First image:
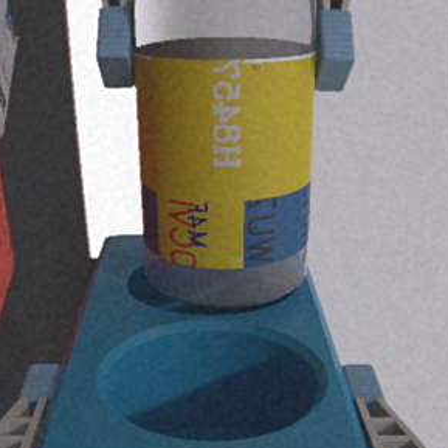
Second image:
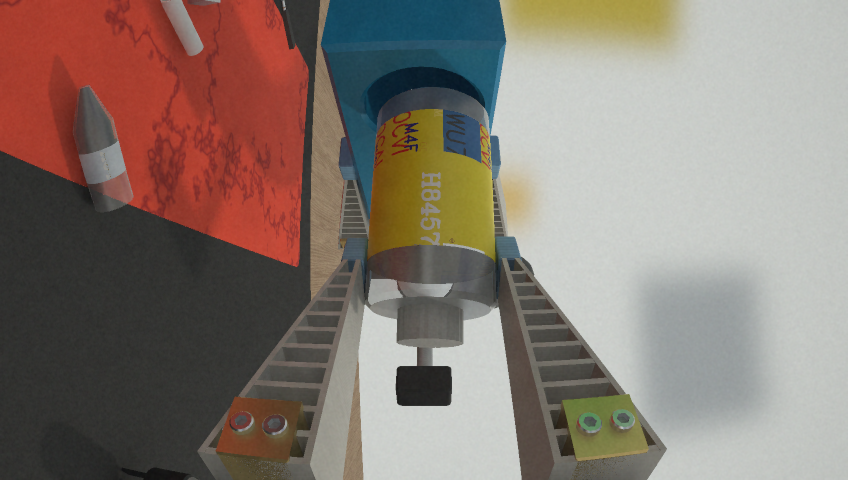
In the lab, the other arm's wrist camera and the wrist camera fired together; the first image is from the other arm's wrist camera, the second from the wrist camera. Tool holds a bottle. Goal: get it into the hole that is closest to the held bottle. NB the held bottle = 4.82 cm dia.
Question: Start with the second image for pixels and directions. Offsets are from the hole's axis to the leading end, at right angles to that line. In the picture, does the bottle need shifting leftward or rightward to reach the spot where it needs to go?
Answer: It needs shifting leftward.

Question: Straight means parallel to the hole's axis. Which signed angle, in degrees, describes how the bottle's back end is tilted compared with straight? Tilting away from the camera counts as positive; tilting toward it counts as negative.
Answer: +2°

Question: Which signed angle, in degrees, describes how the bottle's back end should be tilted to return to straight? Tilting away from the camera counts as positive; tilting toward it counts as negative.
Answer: -2°

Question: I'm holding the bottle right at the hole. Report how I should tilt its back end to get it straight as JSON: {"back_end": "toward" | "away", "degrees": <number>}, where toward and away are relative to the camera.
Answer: {"back_end": "toward", "degrees": 2}

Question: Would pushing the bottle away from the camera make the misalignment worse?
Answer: Yes

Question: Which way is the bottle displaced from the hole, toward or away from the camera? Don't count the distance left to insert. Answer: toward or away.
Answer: away
